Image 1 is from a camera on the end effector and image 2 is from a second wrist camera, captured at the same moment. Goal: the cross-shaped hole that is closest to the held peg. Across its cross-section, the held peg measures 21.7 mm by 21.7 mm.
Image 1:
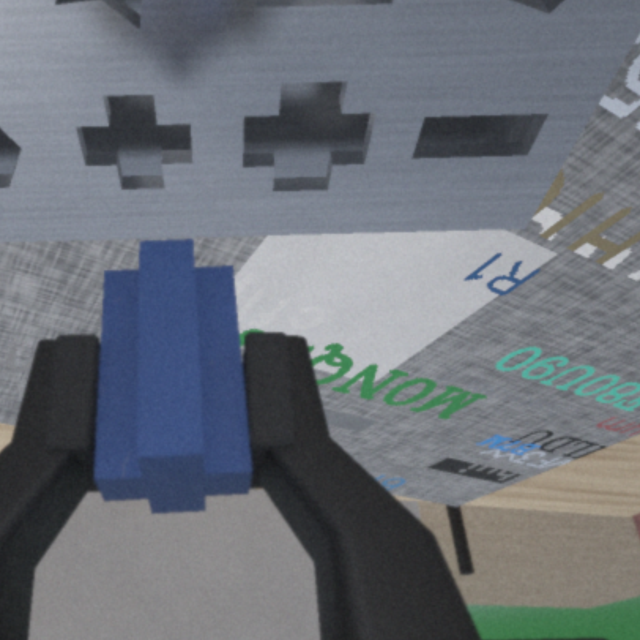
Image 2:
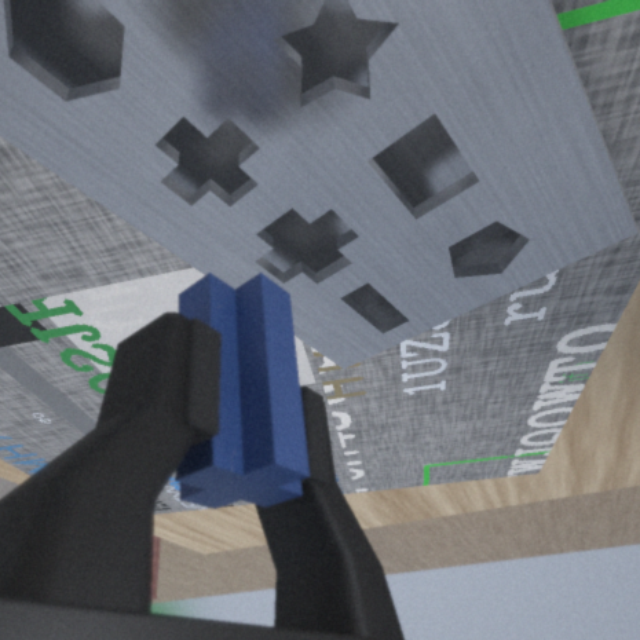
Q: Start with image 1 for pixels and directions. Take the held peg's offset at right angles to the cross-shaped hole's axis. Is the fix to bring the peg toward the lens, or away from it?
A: Away from the lens, 2 mm.
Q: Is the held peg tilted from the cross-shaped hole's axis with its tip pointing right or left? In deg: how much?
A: 2 deg left
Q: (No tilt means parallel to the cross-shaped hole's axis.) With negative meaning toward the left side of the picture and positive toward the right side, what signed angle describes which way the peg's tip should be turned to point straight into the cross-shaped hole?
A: +2°
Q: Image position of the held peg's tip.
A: (170, 284)
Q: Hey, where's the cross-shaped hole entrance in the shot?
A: (136, 145)
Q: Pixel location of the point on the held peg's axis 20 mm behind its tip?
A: (172, 382)
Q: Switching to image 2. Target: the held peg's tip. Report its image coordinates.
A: (234, 309)
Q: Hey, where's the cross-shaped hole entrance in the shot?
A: (208, 165)
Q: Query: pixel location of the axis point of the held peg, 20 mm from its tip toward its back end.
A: (238, 396)
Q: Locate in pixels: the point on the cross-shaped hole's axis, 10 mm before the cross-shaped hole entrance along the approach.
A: (207, 196)
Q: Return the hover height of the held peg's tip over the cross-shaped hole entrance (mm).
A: 37
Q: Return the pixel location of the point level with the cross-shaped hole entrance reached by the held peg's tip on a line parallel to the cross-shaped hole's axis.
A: (235, 185)
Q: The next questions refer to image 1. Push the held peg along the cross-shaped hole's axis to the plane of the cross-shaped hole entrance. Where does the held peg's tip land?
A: (173, 142)
